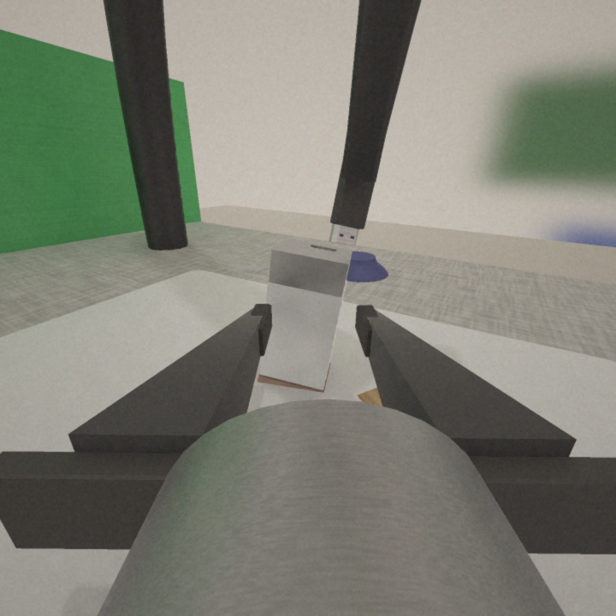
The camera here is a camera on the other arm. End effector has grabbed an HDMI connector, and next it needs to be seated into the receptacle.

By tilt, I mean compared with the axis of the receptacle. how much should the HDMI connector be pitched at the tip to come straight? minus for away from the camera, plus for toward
-12.7°
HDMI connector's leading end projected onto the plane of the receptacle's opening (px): [340, 256]
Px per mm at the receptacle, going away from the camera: 0.5
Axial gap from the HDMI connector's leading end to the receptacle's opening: 6 mm

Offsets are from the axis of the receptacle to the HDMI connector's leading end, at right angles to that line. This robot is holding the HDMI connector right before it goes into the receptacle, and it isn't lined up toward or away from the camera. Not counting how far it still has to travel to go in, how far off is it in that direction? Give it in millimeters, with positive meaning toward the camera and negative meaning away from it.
+11 mm

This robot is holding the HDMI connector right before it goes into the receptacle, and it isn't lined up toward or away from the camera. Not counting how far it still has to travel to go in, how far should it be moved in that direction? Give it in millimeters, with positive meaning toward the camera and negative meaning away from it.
-11 mm

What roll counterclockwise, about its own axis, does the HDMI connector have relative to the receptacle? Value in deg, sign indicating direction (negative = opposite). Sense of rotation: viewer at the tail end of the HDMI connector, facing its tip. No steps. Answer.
31.3

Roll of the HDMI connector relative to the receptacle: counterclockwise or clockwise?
Counterclockwise
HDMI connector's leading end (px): [342, 244]
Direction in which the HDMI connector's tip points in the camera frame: [-0.19, 0.95, 0.24]
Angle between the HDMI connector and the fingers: 19.2°
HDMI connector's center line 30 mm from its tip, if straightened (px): [355, 180]
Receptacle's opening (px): [323, 248]
